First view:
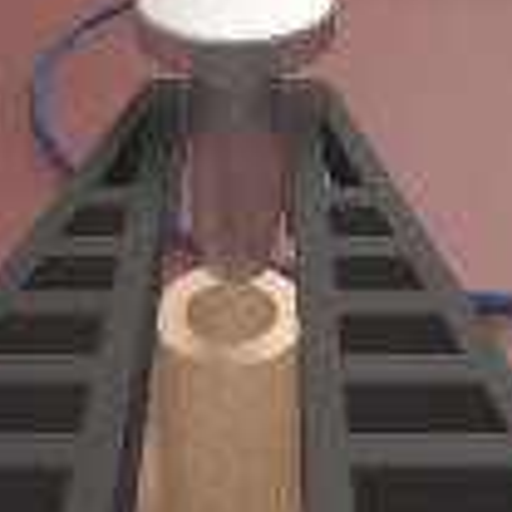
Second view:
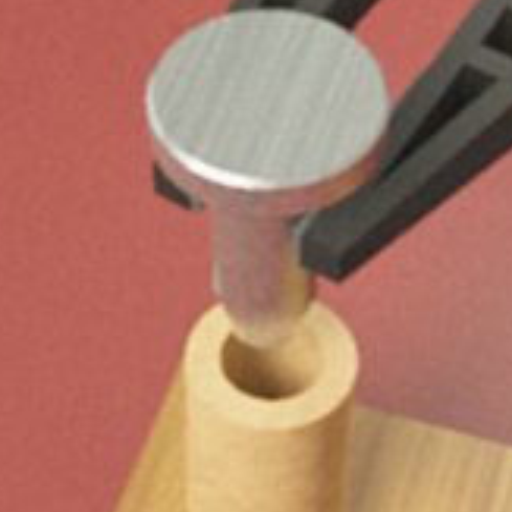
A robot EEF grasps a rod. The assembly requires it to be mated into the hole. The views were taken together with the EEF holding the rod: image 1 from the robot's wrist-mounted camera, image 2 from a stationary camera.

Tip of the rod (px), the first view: (236, 265)
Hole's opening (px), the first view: (231, 311)
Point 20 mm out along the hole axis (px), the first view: (229, 164)
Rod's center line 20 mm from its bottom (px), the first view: (236, 113)
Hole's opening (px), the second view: (271, 358)
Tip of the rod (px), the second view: (266, 318)
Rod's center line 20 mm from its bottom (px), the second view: (267, 194)
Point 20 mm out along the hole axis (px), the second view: (275, 236)
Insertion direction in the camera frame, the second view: [-0.01, 0.71, 0.70]
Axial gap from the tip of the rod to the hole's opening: 6 mm
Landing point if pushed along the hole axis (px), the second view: (265, 355)
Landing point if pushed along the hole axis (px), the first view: (237, 311)
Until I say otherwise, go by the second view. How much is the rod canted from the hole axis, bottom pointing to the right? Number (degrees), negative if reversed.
0.6
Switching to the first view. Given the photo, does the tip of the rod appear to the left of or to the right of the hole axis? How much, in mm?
1 mm right
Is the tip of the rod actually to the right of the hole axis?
Yes
